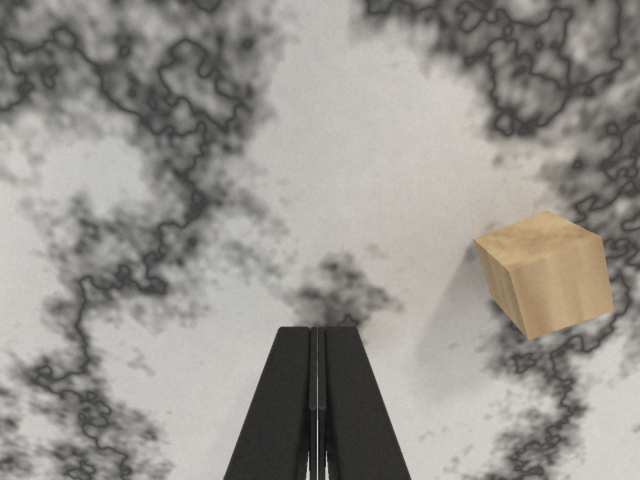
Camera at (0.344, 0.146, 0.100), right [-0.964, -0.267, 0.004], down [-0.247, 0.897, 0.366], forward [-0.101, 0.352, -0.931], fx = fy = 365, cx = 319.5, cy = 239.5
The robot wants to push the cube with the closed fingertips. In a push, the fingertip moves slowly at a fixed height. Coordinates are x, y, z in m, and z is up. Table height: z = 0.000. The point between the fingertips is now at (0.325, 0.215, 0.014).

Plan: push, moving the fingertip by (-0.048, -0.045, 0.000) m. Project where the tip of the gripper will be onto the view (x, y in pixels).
(543, 263)

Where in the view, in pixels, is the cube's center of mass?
(538, 271)

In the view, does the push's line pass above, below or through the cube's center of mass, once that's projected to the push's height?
Above it

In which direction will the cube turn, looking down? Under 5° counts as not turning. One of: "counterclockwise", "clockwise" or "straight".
clockwise
